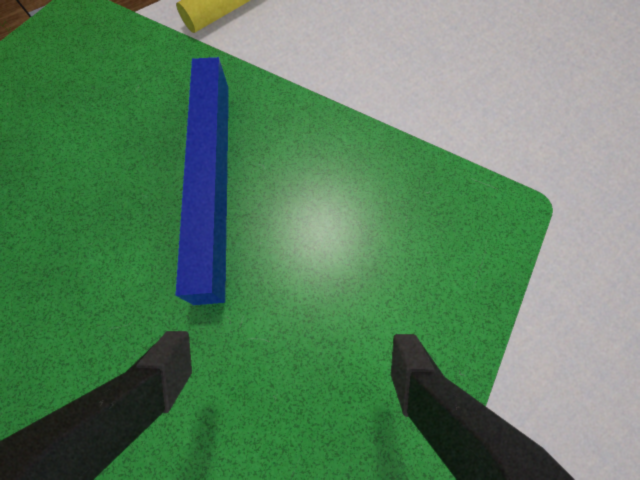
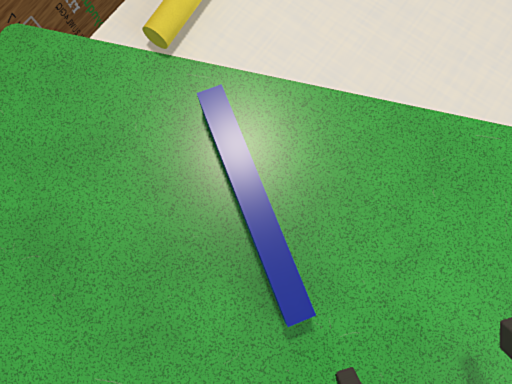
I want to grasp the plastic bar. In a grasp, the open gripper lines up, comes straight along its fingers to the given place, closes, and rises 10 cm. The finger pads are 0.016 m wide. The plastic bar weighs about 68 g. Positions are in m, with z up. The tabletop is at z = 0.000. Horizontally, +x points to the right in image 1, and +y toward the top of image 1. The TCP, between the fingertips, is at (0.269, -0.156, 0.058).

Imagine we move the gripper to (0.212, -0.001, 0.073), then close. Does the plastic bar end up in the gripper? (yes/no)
no

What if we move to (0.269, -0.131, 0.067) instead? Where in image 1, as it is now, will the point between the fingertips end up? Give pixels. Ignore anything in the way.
(291, 285)

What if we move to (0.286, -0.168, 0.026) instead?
(332, 387)

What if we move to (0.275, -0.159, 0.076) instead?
(306, 364)

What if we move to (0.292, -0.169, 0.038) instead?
(348, 390)

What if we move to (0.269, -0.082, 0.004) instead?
(301, 230)

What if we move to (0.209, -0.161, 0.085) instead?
(81, 369)
